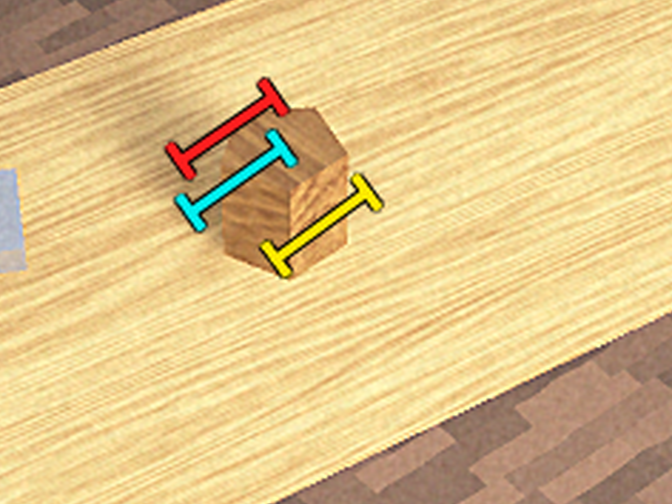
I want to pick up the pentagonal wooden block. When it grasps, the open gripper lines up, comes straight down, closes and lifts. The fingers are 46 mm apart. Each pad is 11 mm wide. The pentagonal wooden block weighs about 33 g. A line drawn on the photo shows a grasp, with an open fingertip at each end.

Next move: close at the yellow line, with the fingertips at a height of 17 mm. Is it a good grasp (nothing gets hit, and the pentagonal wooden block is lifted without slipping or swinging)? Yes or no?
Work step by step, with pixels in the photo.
Open fingertips: (275, 259) and (366, 192)
Way in: clear.
The fingers overlap it by 26 mm from their tips.
Width at the pads: 30 mm
Once gripped, the pads press on it about 20° from head-on.
Weight: about 33 g
Center of mass: (282, 191), 18 mm horizontally from the middle of where it's gripped
The pads can hold that.
Answer: Yes
